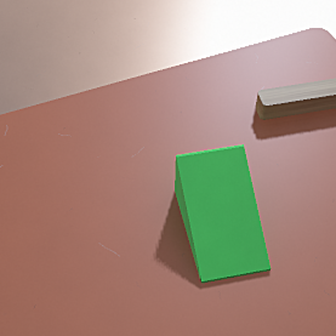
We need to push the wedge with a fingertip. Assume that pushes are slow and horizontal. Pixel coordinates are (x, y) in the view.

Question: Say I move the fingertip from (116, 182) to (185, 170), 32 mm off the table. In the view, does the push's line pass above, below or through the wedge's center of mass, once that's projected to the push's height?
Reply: Above it

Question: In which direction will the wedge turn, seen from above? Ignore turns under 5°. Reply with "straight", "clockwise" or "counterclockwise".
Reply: clockwise
